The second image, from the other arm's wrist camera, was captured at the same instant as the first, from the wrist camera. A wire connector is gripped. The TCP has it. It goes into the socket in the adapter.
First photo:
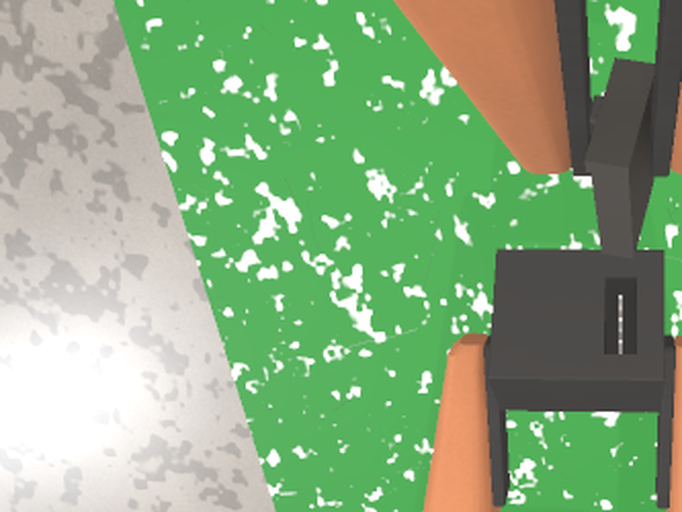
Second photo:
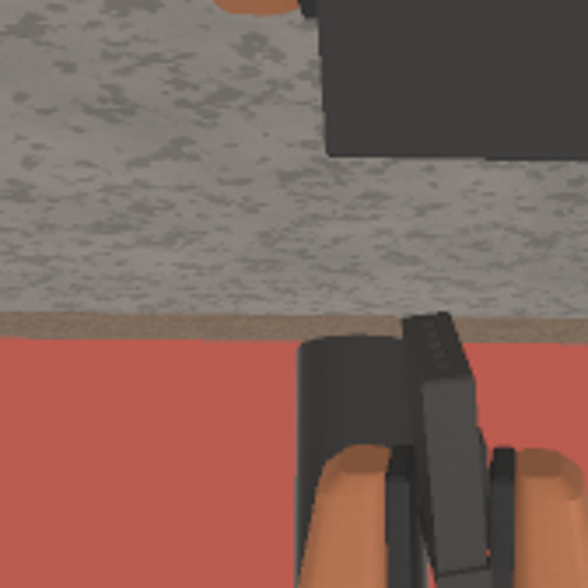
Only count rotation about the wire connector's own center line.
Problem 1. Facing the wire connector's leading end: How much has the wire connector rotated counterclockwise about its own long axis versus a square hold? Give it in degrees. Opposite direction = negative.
12.7
